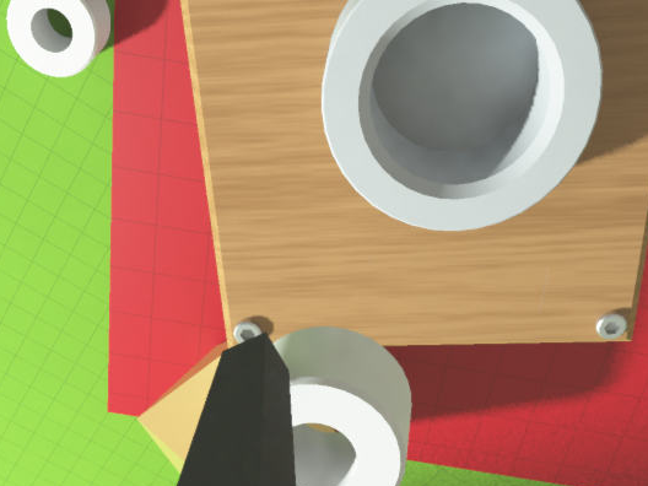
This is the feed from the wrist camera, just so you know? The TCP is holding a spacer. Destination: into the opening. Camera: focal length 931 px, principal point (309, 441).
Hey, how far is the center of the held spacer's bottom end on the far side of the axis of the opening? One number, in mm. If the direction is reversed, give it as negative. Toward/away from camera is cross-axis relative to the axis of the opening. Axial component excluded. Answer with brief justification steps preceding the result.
Leading end at (328, 400), opening at (459, 102)
Gap along the axis ≈ 43.9 mm
Pushed straight in, it lands at (340, 272)
Its miss has a component of 164.3 px away from the camera
Scale that way ≈ 5.18 px/mm
Offset = 164.3 / 5.18 = 31.7 mm
=> +31.7
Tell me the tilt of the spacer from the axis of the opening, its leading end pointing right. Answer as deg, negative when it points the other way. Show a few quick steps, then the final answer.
Leading end at (328, 400)
10 mm back along its center line: (320, 434)
If it were straight, that would be at (325, 438)
The difference has a component of 4.3 px left
At about 6.65 px/mm, that's 4.3 / 6.65 = 0.6 mm
Its back end leans asin(0.6 / 10) = 3° that way, so its leading end points right
=> +3
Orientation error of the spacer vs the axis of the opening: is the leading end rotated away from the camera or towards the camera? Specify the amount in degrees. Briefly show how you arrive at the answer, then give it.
Leading end at (328, 400)
10 mm back along its center line: (320, 434)
If it were straight, that would be at (325, 438)
The difference has a component of 4.0 px towards the camera
At about 5.33 px/mm, that's 4.0 / 5.33 = 0.8 mm
Its back end leans asin(0.8 / 10) = 5° that way, so its leading end points away from the camera
=> Away, 5°
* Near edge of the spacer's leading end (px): (325, 326)
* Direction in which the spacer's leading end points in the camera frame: [0.14, -0.55, 0.83]
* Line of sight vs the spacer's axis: 32°
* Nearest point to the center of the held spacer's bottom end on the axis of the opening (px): (478, 206)
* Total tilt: 6°
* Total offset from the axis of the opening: 38.7 mm
